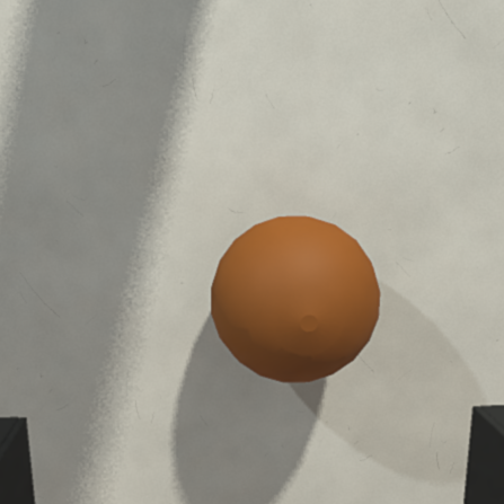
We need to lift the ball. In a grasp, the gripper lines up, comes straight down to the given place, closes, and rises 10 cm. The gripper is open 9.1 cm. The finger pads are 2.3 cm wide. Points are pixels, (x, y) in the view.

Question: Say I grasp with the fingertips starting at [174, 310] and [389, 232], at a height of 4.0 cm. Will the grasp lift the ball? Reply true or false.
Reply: true
